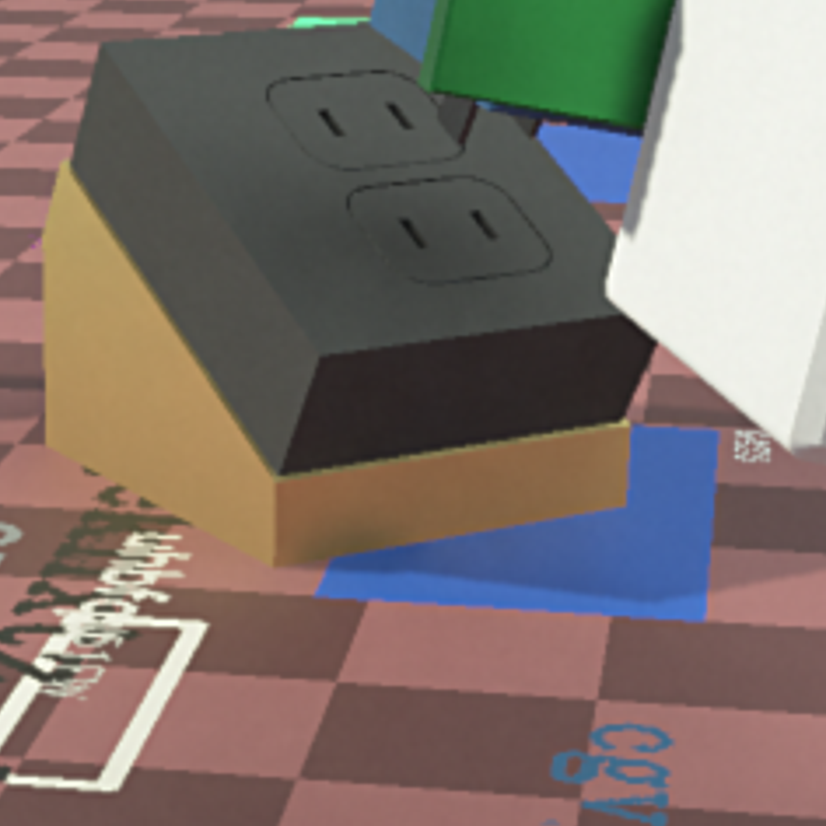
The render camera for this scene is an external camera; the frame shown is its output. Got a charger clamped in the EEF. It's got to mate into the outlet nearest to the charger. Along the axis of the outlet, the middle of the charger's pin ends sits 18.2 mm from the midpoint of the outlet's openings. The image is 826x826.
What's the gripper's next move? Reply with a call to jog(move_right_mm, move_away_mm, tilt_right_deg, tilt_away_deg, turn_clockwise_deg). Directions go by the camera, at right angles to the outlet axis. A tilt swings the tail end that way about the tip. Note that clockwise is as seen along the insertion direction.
jog(0.0, -0.1, 0, 0, 0)
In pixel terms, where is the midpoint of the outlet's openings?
(449, 229)
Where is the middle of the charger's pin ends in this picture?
(486, 129)
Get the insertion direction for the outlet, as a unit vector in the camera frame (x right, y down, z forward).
[-0.23, 0.67, 0.71]
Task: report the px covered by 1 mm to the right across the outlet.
6.6
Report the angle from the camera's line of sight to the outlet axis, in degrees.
56 degrees
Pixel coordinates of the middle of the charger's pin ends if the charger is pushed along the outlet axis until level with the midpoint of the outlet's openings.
(449, 228)
